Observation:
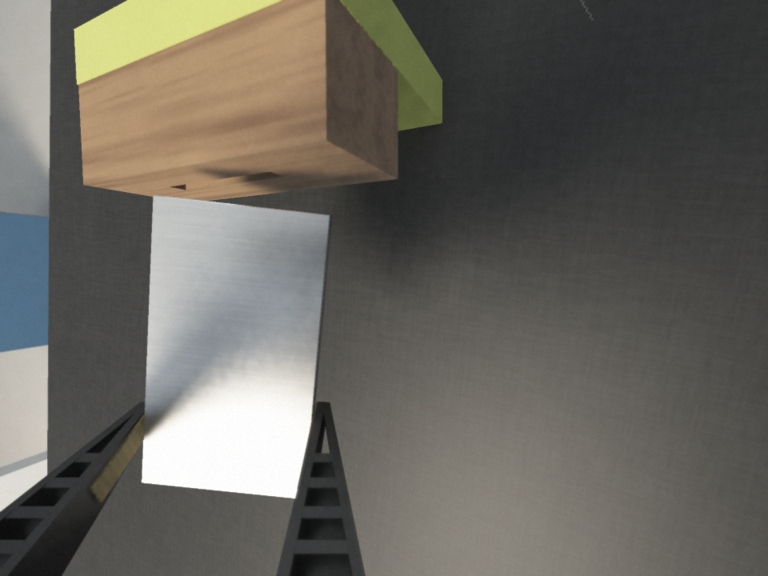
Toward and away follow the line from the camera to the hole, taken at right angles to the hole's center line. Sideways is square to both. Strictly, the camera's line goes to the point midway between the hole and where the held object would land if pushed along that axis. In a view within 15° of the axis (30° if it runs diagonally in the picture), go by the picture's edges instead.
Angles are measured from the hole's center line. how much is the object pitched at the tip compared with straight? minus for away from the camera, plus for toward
+5°
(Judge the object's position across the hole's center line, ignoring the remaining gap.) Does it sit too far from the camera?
No.
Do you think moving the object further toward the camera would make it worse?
Yes
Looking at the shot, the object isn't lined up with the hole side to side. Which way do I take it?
Left
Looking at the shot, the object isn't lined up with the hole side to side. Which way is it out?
Right
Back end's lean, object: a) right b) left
b
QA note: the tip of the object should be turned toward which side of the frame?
Left
